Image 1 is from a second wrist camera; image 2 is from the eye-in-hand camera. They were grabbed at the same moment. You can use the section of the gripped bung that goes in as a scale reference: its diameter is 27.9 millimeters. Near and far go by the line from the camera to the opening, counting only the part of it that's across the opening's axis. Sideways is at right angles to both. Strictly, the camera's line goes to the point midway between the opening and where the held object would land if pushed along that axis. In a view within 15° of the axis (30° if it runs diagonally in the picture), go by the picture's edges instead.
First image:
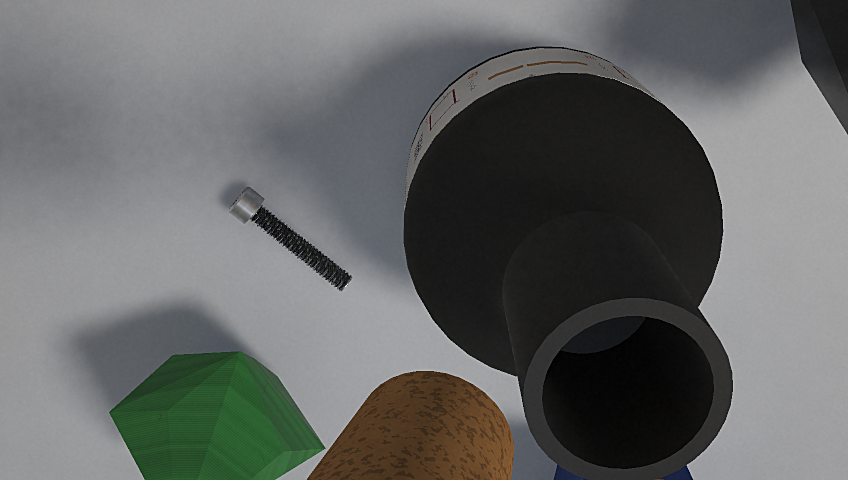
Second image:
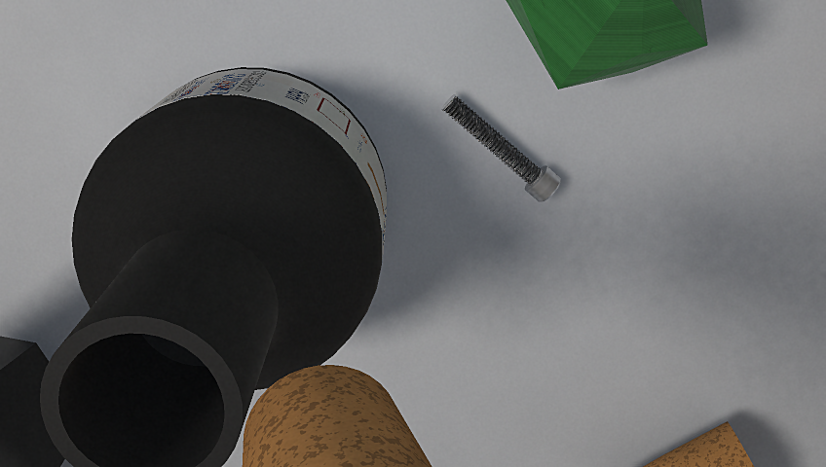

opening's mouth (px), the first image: (627, 394)
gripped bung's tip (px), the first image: (433, 443)
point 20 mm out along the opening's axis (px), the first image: (654, 460)
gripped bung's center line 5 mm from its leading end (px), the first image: (426, 461)
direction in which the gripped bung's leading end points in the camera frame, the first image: [0.21, -0.33, 0.92]
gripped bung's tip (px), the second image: (322, 436)
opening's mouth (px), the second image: (141, 408)
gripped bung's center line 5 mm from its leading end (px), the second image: (327, 452)
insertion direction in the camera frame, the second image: [0.00, -0.32, 0.95]
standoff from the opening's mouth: 12.2 mm
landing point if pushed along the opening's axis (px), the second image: (329, 398)
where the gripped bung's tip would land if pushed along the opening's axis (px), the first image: (432, 404)
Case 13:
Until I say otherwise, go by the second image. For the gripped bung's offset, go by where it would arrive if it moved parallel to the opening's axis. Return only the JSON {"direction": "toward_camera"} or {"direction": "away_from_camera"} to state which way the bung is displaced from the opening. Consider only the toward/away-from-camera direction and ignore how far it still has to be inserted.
{"direction": "toward_camera"}
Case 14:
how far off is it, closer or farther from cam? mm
closer, 13.1 mm
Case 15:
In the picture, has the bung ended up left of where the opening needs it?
No
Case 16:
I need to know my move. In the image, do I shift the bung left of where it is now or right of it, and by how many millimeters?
Left of it, 29.2 mm
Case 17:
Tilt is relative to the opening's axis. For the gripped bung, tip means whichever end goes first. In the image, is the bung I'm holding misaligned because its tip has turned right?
No
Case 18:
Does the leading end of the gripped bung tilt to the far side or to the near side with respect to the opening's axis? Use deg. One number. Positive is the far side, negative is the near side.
+4.7
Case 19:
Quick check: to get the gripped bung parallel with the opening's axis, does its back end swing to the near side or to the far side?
far side
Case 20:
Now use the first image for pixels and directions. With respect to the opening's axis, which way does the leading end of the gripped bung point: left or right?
right
